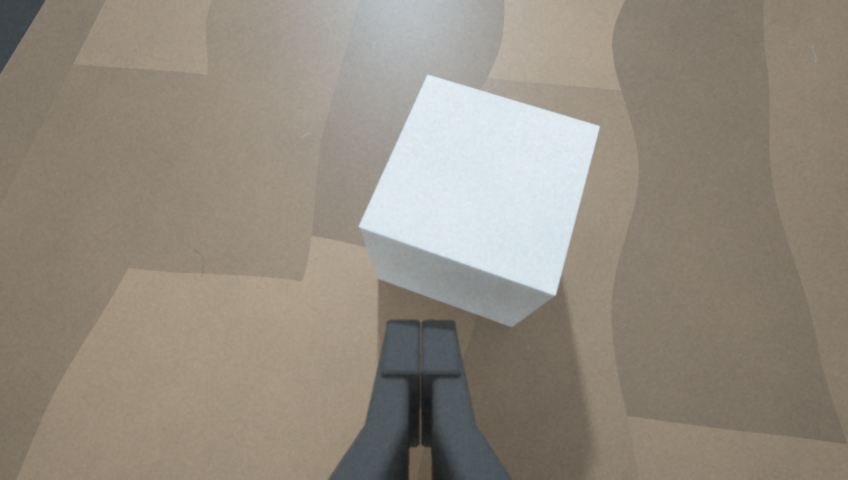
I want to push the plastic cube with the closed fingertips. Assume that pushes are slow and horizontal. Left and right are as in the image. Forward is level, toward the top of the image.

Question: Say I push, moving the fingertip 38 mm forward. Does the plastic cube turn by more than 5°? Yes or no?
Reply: Yes
